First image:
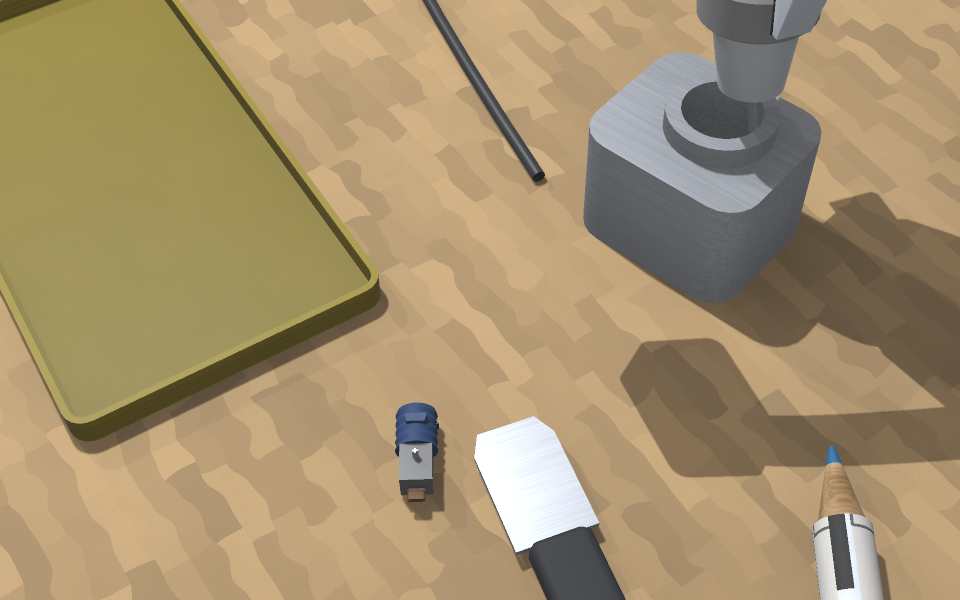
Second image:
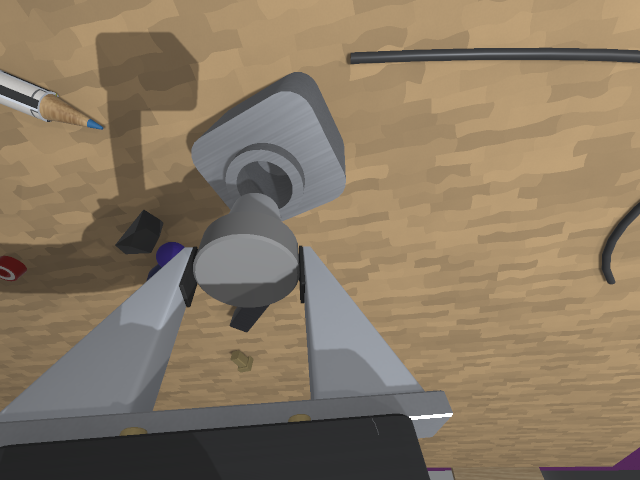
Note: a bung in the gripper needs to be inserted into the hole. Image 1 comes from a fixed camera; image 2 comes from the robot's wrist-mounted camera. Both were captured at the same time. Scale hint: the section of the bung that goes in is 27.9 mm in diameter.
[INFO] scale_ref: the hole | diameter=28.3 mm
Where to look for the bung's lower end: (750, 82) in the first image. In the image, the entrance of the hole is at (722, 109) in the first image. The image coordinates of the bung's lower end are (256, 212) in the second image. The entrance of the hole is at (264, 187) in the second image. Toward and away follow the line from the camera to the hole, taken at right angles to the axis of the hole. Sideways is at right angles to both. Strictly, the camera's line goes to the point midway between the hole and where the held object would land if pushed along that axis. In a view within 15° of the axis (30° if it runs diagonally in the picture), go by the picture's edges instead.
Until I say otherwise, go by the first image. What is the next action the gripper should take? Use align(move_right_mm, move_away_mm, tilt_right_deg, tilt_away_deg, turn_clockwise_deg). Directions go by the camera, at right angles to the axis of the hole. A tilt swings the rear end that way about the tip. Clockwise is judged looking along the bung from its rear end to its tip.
align(-7.6, -2.1, 4, -7, 0)
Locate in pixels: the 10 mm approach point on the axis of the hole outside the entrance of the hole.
(726, 87)
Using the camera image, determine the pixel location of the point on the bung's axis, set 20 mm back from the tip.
(755, 31)
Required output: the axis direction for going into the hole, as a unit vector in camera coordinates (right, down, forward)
[0.02, 0.62, 0.79]
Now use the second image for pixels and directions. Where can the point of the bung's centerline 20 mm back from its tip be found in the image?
(252, 238)
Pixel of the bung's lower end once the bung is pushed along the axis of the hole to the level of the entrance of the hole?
(261, 200)
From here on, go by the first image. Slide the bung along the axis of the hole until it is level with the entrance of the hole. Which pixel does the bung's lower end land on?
(745, 109)
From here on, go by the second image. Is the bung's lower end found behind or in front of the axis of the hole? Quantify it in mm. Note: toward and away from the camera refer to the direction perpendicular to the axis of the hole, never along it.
Behind, 7.9 mm
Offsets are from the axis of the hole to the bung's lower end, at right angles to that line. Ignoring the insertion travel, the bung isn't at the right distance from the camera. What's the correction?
Bring it closer to the camera.
